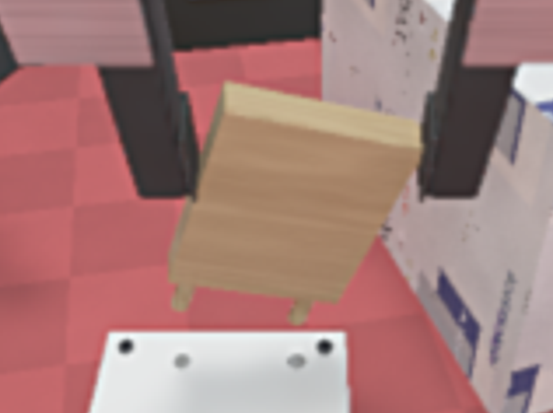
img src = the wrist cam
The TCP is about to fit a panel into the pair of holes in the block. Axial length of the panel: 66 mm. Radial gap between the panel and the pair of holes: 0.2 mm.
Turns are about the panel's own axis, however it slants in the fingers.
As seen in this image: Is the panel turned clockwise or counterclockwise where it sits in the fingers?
counterclockwise

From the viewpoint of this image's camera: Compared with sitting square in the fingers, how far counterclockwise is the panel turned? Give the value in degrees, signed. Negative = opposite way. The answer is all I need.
5

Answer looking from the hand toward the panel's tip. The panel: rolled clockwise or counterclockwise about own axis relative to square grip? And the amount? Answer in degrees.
counterclockwise, 5°
